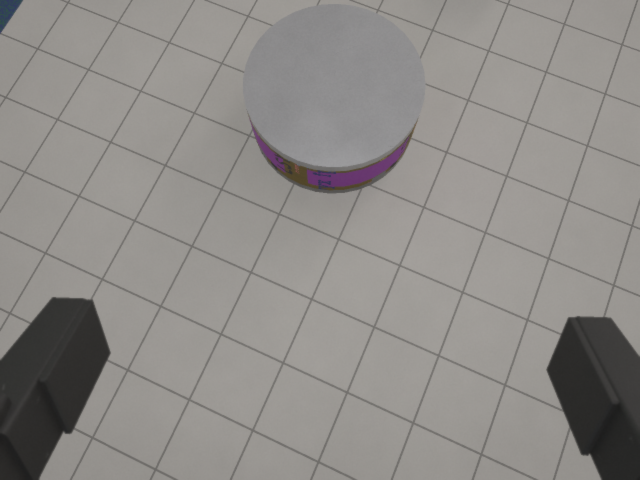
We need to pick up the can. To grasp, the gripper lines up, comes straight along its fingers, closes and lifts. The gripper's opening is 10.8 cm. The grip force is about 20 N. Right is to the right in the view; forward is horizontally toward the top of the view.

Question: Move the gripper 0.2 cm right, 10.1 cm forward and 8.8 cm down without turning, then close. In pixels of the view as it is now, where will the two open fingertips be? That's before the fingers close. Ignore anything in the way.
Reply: [213, 119] and [450, 126]

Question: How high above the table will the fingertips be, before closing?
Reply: 3.5 cm

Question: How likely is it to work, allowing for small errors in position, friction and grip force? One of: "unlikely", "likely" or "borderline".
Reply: borderline
